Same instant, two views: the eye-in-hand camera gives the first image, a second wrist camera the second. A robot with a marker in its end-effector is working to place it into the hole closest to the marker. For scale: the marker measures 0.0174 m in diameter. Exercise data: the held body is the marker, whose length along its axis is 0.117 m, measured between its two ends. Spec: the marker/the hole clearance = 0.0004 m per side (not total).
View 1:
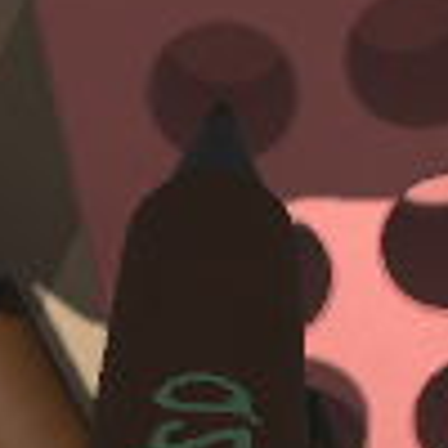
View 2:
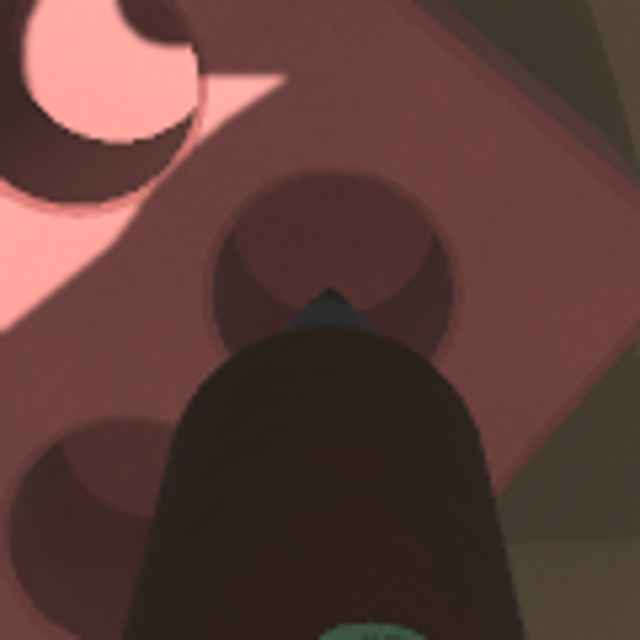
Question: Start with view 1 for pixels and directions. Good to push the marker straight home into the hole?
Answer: Yes. It's lined up and straight, so slide it straight in.
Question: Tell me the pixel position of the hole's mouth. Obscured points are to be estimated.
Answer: [222, 96]
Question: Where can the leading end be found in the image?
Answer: [221, 106]
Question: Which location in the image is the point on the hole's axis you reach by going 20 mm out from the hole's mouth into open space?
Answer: [218, 158]
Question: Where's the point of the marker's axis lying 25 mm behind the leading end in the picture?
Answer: [216, 188]
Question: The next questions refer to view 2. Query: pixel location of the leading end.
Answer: [329, 300]
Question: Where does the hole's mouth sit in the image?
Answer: [332, 295]
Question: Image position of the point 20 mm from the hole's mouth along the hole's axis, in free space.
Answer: [331, 368]
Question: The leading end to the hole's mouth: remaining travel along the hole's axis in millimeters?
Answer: 2.7 mm
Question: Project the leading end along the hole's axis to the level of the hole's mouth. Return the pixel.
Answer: [330, 291]
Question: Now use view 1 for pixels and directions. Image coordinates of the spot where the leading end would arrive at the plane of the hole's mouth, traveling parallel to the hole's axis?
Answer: [222, 99]
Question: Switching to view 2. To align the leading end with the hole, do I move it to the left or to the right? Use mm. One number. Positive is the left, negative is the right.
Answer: -0.2
